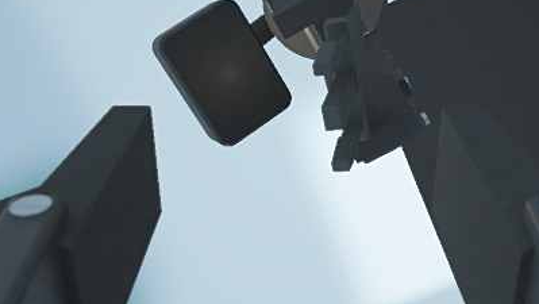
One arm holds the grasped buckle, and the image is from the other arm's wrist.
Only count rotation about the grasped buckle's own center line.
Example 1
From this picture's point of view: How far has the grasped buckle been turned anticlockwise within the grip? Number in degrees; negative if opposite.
-19.4

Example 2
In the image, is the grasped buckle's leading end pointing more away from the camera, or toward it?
toward

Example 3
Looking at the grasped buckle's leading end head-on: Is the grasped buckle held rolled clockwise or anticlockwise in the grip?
clockwise

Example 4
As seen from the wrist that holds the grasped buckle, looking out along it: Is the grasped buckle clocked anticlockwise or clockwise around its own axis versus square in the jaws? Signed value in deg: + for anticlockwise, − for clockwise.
19.4
